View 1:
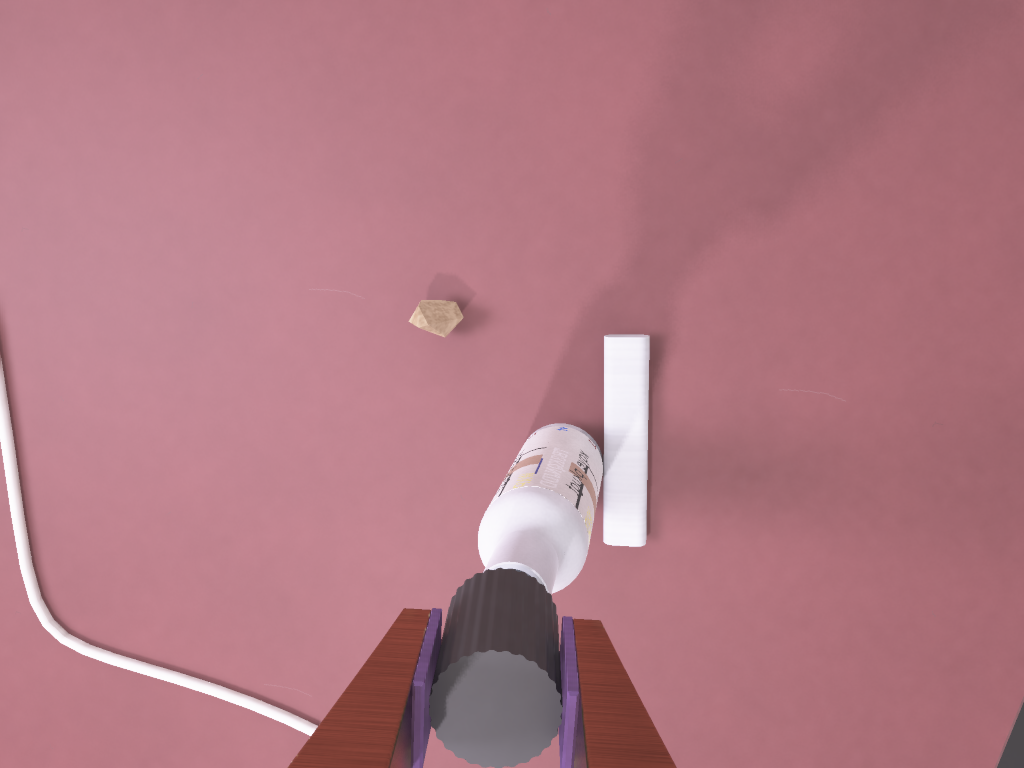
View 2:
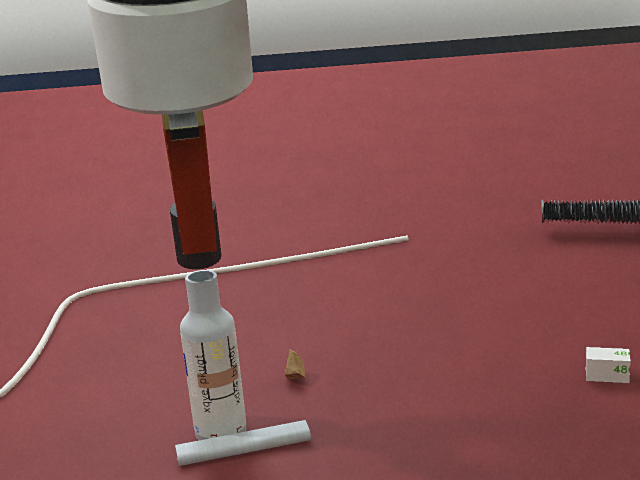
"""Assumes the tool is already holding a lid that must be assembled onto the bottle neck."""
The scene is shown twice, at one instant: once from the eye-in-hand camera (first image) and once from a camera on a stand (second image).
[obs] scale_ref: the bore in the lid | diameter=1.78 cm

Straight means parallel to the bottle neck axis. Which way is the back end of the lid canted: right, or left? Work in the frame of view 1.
It's canted right.
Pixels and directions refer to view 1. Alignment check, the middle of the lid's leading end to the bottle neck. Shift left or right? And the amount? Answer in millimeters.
Right, 0.4 mm
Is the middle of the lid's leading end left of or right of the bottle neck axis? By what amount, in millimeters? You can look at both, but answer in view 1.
Left, 0.4 mm
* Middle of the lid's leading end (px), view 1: (502, 618)
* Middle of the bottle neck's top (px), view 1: (512, 596)
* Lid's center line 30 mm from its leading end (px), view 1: (495, 709)
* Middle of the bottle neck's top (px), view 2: (200, 276)
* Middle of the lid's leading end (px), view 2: (199, 257)
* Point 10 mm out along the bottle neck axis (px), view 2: (198, 258)
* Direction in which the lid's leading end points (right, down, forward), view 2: [0.05, 0.86, 0.50]
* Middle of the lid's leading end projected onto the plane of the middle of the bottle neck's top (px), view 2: (201, 275)
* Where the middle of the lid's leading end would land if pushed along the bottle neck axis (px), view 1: (511, 594)
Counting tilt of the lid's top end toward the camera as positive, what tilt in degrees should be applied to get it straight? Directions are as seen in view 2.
-8.6°
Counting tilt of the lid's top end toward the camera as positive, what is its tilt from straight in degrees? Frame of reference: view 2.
8.6°
